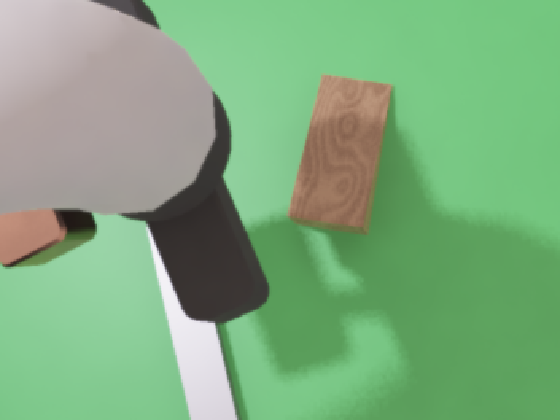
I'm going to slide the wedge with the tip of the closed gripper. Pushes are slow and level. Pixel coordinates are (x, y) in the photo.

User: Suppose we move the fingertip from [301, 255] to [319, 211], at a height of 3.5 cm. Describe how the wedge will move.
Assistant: It slides along with almost no turn.
